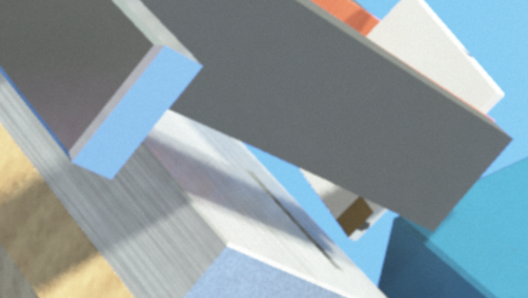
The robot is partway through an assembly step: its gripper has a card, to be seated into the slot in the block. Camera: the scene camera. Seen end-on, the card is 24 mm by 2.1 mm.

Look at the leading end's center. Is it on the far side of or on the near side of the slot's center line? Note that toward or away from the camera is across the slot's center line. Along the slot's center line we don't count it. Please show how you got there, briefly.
Leading end at (313, 185), slot at (292, 218)
Gap along the axis ≈ 3.8 mm
Pushed straight in, it lands at (298, 203)
Its miss has a component of 14.8 px to the far side
Scale that way ≈ 1.19 px/mm
Offset = 14.8 / 1.19 = 12.4 mm
Final answer: far side

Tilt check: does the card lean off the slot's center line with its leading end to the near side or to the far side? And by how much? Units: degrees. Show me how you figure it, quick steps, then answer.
If it were straight, the card would be seen about 80° from end-on
It's seen about 74° from end-on
Its tail end leans 80 - 74 = 6° to the near side, so its leading end points to the far side
Final answer: far side, 6 degrees

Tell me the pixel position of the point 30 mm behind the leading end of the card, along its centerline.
(447, 50)

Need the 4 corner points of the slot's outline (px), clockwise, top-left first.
(243, 167), (252, 172), (344, 272), (335, 268)

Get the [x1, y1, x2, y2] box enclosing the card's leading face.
[273, 132, 355, 241]

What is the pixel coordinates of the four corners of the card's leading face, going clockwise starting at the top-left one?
(273, 132), (280, 136), (355, 241), (347, 238)

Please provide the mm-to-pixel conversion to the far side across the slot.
1.2

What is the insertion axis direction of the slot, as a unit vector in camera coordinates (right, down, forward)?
[-0.60, 0.77, 0.20]

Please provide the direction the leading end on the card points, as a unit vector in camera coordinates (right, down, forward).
[-0.63, 0.71, 0.32]

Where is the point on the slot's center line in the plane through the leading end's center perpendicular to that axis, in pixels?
(308, 199)
